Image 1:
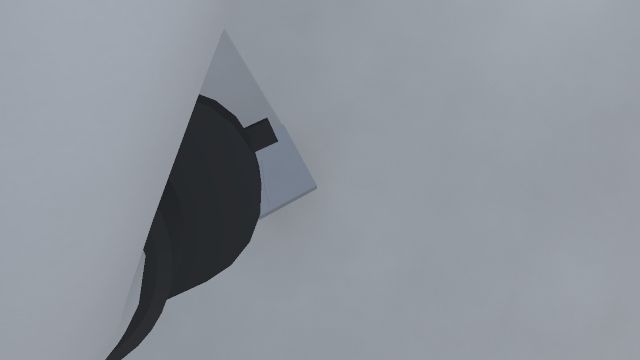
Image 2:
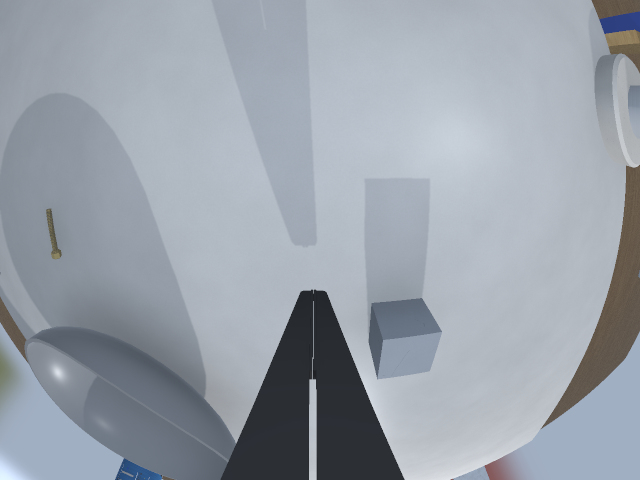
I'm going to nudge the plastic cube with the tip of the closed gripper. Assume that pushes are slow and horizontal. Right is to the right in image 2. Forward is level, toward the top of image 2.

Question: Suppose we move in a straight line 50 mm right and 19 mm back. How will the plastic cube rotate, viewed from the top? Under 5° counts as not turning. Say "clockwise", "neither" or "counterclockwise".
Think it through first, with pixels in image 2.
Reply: The push goes from [313, 295] to [409, 321].
In image 2, it goes mostly right.
The center of mass is at [401, 338]. Projected to the push's height, it's at [399, 334].
The push's line passes above the center of mass.
Pushing right, above the center of mass, turns it clockwise.
Answer: clockwise

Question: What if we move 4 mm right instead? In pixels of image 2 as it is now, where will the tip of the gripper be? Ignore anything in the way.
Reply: [322, 295]

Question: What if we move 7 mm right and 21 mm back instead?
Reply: [328, 329]

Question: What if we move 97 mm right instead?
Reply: [490, 285]

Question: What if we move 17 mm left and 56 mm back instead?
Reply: [287, 371]

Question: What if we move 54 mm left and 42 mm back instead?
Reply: [221, 351]
